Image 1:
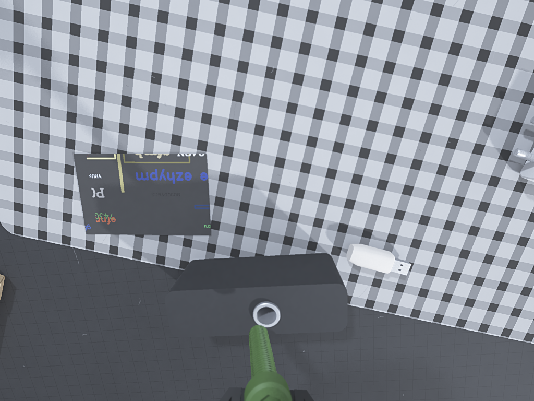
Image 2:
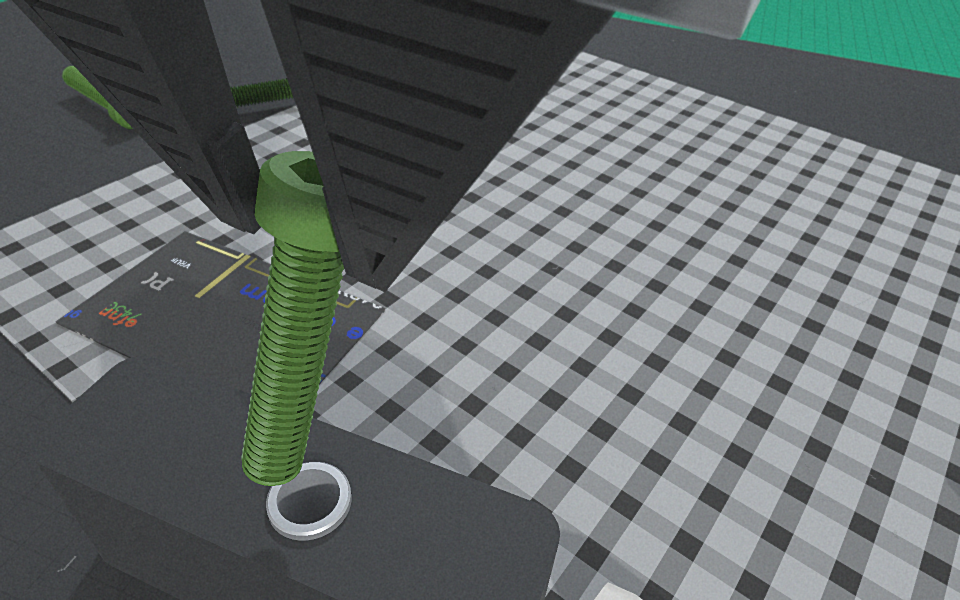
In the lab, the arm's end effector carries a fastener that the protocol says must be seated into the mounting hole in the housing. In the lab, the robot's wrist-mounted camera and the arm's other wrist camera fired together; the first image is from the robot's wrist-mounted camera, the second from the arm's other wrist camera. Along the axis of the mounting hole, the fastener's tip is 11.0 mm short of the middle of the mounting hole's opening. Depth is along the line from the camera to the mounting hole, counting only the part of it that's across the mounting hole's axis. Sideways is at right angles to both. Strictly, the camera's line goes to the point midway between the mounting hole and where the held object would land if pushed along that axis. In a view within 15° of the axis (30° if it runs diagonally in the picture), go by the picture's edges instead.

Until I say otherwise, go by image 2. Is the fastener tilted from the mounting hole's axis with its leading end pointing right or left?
left
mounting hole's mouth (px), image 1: [266, 315]
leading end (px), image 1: [258, 334]
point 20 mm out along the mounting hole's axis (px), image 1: [264, 342]
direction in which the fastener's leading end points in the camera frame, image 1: [-0.10, 0.04, 0.99]
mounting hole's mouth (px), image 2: [308, 495]
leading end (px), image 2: [271, 464]
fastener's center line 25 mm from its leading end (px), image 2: [292, 348]
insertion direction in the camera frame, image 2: [-0.05, 0.74, 0.67]
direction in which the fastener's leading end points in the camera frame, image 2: [-0.28, 0.82, 0.49]
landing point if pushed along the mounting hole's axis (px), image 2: [281, 499]
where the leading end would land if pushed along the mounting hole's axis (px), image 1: [259, 320]
